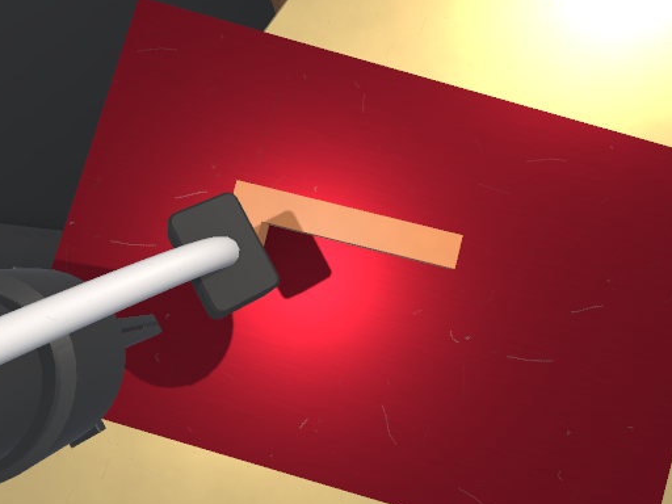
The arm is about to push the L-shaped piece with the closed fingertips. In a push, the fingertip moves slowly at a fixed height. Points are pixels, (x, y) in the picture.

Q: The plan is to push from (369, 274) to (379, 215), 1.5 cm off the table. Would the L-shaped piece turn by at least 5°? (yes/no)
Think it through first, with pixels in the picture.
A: In the picture, it goes mostly up.
The center of mass is at (318, 234).
The push's line passes right of the center of mass.
Pushing up, right of the center of mass, turns it counterclockwise.
Answer: yes
